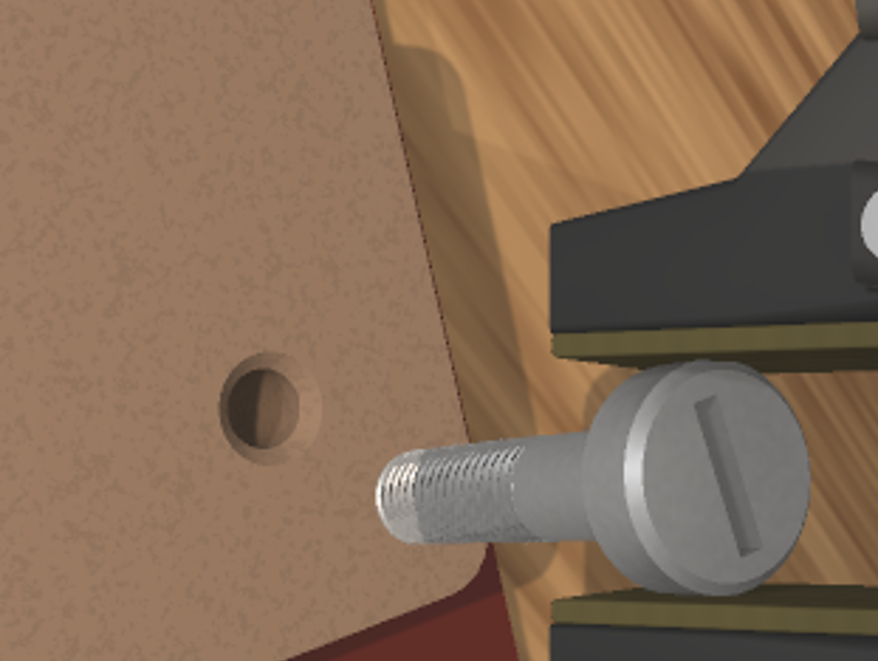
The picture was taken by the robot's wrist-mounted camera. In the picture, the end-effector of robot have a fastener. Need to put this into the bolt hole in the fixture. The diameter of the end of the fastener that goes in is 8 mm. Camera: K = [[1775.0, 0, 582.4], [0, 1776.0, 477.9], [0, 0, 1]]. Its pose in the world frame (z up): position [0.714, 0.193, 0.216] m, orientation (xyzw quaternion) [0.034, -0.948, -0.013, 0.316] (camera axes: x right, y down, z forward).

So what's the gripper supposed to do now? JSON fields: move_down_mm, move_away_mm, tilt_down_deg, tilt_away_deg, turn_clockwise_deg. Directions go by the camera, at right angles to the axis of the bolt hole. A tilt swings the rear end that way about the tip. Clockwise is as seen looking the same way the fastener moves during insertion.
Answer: {"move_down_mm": -7.2, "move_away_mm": 5.6, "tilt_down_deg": 5, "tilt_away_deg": 3, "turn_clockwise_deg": 0}
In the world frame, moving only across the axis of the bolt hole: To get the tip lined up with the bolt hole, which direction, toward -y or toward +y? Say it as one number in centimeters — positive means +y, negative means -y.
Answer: -0.7
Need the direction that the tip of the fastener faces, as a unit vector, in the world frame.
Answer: [-0.05, 0.08, -1.00]
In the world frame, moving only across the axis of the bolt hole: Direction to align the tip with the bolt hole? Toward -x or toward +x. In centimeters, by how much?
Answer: 0.6 cm -x
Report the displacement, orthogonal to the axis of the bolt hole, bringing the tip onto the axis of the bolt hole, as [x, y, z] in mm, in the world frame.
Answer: [-5.5, -7.2, 0.0]
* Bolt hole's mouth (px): (271, 409)
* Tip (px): (415, 497)
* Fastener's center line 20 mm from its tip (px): (546, 488)
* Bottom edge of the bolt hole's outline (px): (269, 449)
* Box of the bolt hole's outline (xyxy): [234, 368, 307, 449]
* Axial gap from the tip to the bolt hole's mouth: 3.8 cm
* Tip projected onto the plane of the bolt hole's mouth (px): (216, 476)
